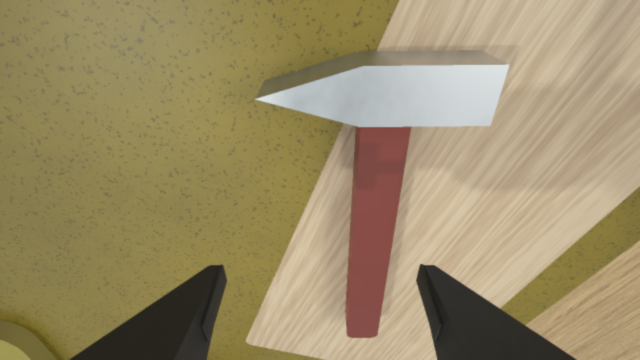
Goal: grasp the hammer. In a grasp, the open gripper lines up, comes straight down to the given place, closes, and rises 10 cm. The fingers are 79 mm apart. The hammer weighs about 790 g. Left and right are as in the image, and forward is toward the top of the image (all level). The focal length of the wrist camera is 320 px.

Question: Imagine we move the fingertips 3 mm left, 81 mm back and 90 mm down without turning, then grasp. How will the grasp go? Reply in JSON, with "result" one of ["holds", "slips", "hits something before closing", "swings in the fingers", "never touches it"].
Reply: {"result": "hits something before closing"}

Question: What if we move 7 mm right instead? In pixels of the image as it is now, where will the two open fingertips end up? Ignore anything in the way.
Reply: [243, 272] and [435, 272]

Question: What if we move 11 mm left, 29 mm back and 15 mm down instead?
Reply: [220, 286] and [378, 286]

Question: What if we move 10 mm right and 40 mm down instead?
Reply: [263, 211] and [417, 210]

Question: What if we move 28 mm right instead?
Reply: [294, 272] and [486, 272]

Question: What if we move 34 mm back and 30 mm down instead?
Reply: [249, 269] and [393, 269]

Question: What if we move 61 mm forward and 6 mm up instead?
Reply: [185, 147] and [460, 146]

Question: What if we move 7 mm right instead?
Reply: [242, 272] and [434, 272]

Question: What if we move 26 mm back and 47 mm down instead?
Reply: [252, 237] and [389, 237]
